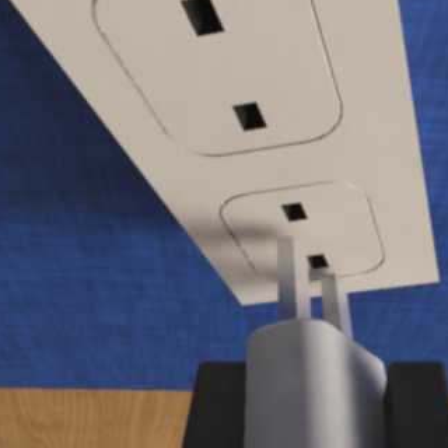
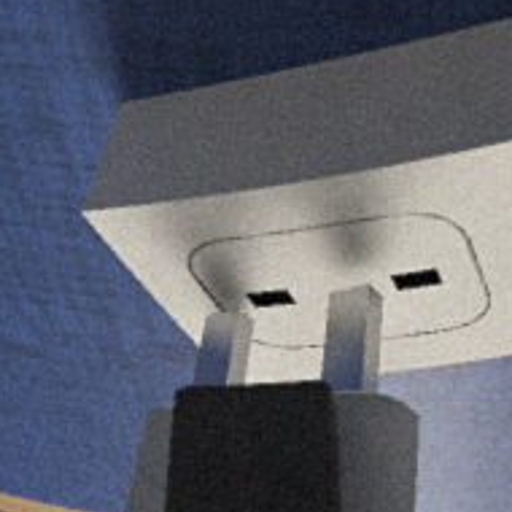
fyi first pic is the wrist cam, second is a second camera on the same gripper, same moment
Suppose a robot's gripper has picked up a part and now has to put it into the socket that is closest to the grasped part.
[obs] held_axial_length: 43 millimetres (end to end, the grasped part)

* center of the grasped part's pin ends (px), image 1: [313, 261]
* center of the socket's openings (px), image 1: [306, 238]
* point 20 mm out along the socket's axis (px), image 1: [305, 339]
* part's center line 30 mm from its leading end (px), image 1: [327, 428]
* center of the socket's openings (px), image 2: [341, 290]
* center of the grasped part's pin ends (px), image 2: [290, 304]
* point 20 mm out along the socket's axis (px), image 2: [332, 415]
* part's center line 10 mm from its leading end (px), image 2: [282, 366]
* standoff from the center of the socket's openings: 1.6 mm
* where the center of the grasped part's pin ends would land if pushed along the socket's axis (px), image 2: [291, 295]
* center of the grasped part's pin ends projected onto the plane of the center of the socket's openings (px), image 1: [313, 254]
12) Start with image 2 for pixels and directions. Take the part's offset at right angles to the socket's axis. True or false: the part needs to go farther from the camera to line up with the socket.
False
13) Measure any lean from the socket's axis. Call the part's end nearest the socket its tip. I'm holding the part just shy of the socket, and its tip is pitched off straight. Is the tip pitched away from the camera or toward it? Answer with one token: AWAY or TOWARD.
TOWARD
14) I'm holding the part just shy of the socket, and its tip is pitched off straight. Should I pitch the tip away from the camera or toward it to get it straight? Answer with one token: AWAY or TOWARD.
AWAY
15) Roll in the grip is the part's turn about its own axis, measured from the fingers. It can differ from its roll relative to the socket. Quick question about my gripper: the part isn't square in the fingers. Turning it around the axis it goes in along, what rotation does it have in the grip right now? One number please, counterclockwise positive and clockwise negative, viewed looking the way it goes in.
25°
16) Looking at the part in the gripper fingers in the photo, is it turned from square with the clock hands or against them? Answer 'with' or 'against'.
against
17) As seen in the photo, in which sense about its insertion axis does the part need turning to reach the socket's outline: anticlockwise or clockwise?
clockwise
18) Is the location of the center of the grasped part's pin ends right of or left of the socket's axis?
left
